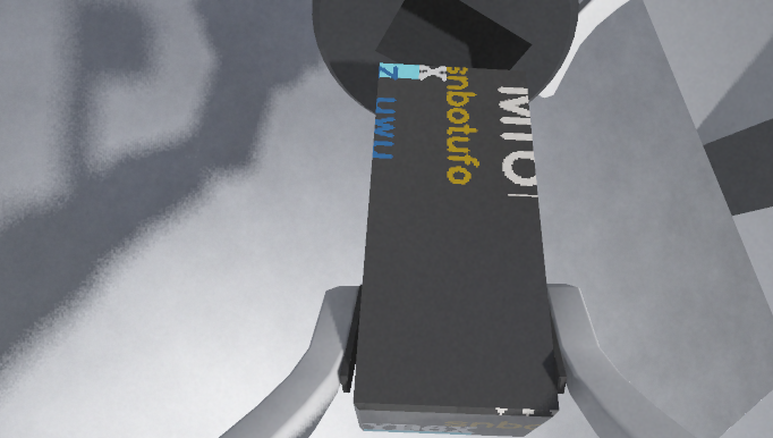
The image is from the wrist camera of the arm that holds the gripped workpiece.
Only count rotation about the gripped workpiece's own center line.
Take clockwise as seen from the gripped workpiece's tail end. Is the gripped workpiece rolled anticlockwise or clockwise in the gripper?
Clockwise
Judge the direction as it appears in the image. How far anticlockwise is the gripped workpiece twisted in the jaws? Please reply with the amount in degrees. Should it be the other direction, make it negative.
-7
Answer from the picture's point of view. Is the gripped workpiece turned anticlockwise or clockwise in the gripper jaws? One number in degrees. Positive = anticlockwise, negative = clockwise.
-7
